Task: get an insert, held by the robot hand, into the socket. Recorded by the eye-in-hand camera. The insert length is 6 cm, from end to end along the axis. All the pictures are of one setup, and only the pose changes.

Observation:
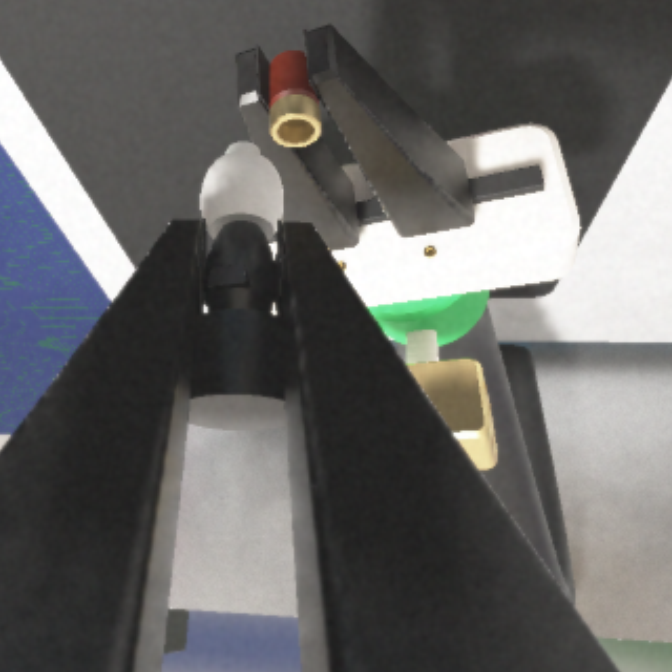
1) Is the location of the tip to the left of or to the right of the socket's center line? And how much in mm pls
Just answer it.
12.4 mm left

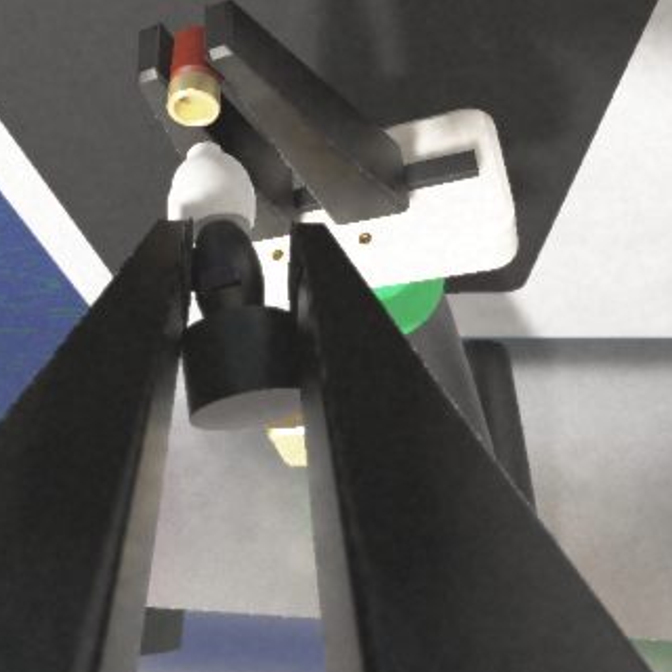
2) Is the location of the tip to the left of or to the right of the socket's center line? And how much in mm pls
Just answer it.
3.3 mm right

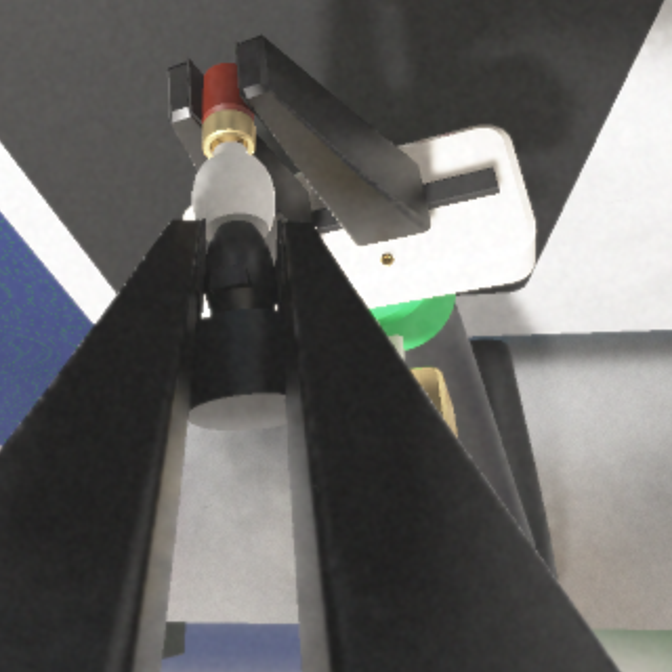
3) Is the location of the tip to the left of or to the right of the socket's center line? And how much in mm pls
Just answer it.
0.2 mm right

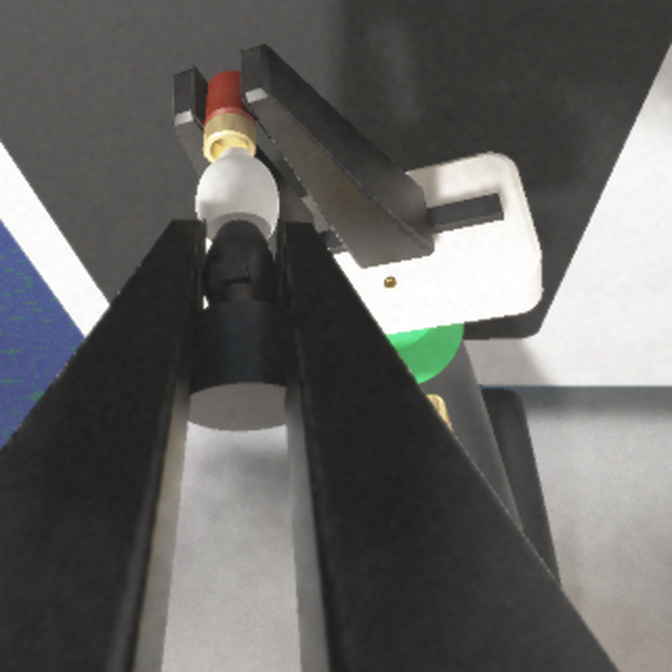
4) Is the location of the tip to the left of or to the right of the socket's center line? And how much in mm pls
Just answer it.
1.7 mm right

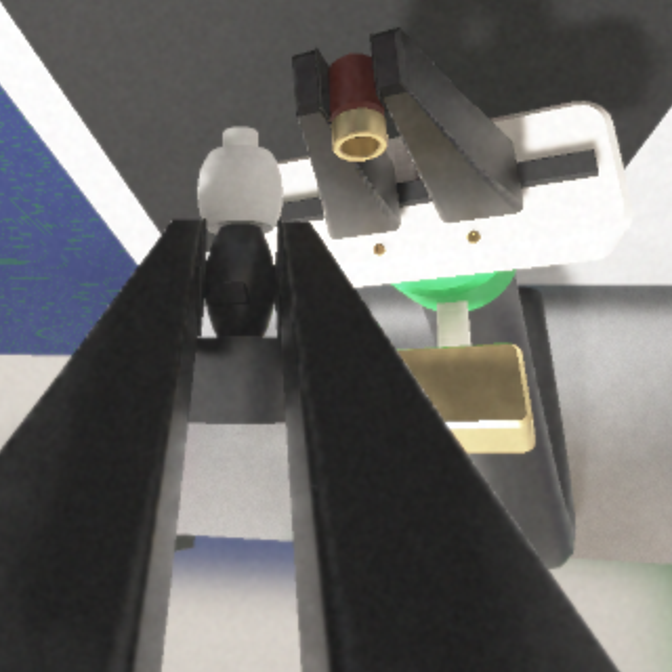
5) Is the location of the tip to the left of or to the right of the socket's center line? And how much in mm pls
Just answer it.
26.5 mm left

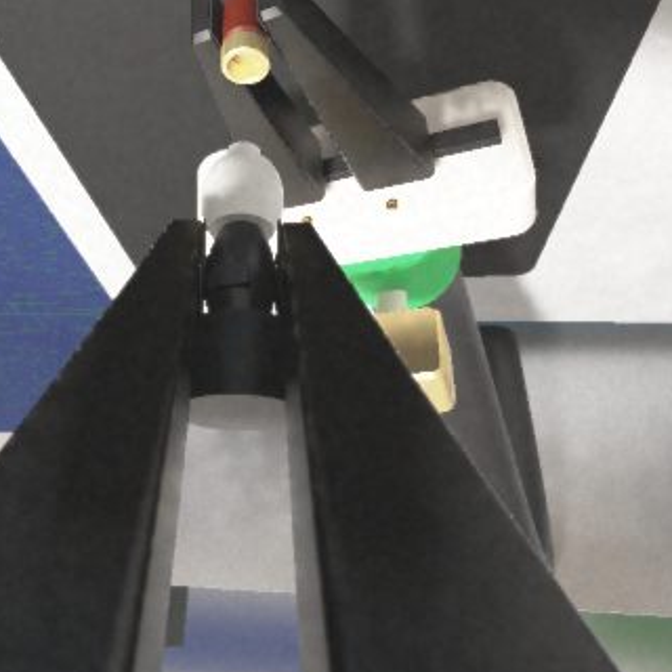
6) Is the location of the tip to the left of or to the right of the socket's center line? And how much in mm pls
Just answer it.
0.0 mm

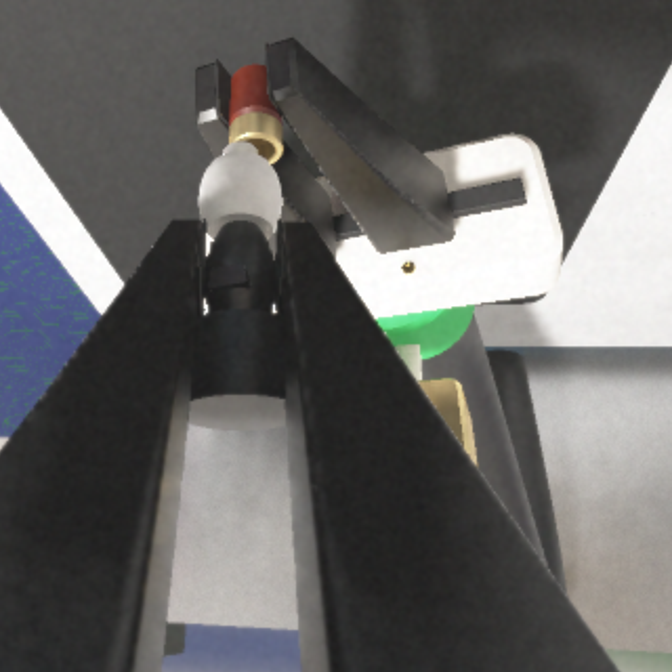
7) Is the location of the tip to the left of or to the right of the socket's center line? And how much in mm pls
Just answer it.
3.6 mm left

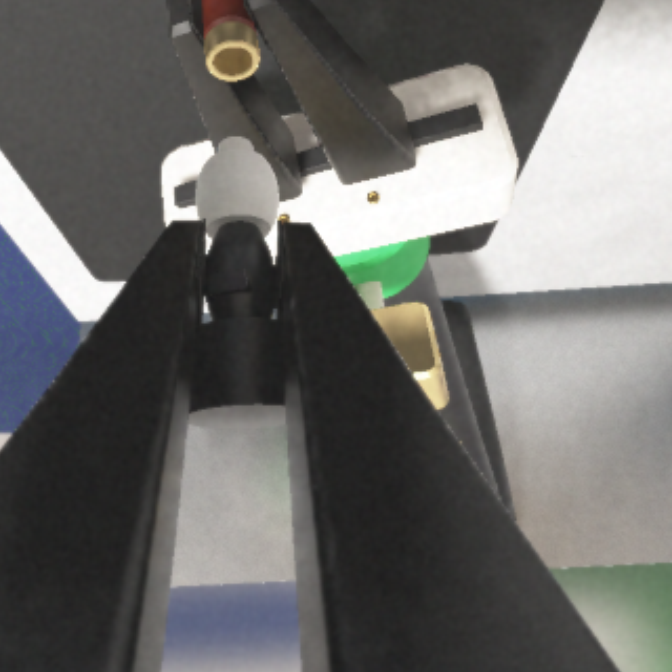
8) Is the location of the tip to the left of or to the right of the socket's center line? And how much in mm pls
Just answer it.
1.4 mm left
